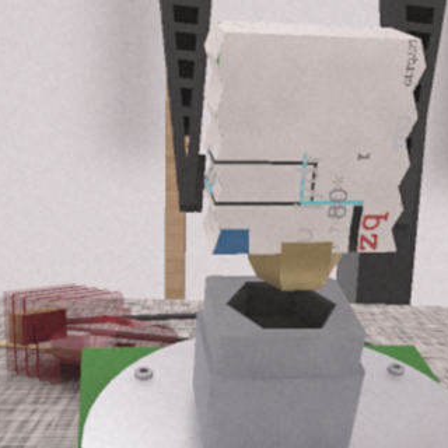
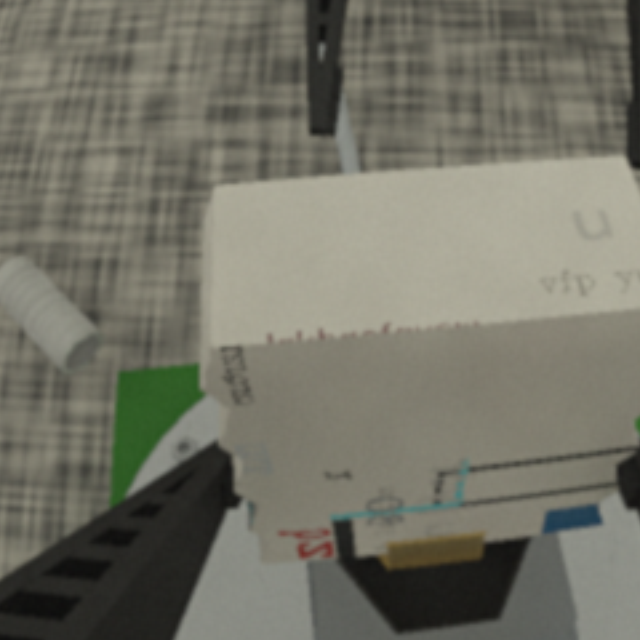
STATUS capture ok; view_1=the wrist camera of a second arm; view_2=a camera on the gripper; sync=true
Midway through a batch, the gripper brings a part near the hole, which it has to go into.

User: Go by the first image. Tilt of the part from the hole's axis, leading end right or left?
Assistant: right
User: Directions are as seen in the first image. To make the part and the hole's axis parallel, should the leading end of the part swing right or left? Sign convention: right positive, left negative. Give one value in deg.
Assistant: -3
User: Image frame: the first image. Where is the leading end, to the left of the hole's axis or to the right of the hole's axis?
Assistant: right
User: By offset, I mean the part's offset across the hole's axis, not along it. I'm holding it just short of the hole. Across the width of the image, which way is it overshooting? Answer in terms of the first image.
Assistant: To the right.
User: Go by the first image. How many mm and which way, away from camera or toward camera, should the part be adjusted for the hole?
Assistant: 1.9 mm away from the camera.
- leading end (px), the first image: (293, 275)
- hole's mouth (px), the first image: (282, 304)
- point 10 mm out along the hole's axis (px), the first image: (286, 273)
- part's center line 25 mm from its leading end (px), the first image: (300, 191)
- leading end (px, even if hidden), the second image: (422, 509)
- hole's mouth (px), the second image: (434, 547)
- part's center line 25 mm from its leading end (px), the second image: (427, 434)
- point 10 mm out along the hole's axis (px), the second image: (434, 522)
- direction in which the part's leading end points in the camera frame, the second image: [-0.05, 0.64, 0.76]
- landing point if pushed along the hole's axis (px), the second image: (424, 535)
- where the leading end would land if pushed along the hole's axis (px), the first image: (289, 308)
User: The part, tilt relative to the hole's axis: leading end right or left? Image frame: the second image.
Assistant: left
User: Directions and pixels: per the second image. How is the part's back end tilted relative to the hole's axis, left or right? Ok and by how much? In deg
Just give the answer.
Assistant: 3 deg right
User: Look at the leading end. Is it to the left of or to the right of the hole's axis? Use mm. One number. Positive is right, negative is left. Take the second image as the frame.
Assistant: -1.8
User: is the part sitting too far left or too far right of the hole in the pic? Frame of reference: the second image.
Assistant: too far left
